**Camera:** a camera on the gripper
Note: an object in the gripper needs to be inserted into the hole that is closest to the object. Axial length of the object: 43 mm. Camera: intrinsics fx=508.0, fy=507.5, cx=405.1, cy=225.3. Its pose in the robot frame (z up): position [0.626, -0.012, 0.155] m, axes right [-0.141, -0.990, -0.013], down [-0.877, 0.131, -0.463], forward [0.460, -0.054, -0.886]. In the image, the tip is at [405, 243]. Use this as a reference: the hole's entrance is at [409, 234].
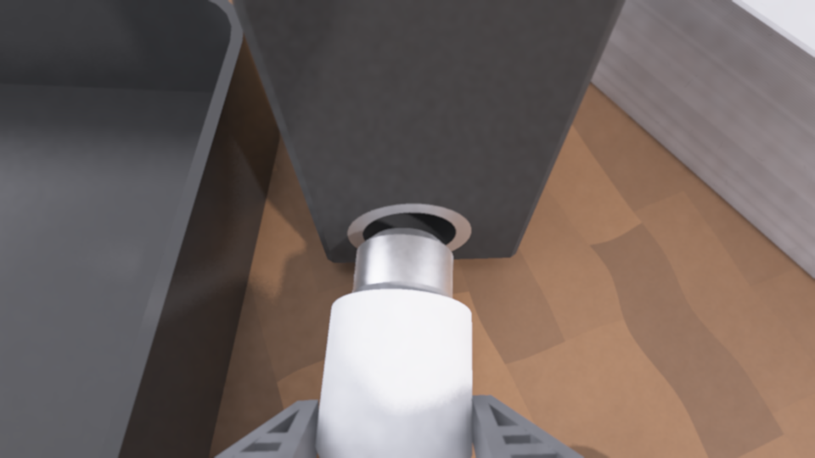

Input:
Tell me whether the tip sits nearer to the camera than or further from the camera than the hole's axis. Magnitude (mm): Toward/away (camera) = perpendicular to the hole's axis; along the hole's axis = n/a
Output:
nearer, 1 mm

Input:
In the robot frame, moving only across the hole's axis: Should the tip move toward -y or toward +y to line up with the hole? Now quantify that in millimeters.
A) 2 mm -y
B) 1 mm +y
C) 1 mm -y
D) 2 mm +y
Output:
C

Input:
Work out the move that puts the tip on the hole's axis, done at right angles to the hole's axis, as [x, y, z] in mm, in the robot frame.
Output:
[-0.1, -0.8, -1.2]

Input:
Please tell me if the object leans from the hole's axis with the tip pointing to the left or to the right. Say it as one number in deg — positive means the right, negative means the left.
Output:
4

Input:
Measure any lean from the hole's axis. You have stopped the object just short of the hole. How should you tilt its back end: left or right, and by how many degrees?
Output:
Right, 4°

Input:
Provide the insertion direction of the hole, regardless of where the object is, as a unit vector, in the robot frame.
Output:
[0.99, -0.11, 0.00]

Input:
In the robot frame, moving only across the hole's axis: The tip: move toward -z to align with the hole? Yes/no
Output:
yes

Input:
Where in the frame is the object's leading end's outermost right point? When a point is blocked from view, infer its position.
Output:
[438, 244]

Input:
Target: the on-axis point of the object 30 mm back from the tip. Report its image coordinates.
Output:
[396, 408]

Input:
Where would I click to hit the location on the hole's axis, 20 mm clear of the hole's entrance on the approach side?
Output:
[412, 336]

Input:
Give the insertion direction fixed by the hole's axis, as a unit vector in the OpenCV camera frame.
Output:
[-0.03, -0.89, 0.46]

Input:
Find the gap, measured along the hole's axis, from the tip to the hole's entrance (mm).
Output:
2 mm
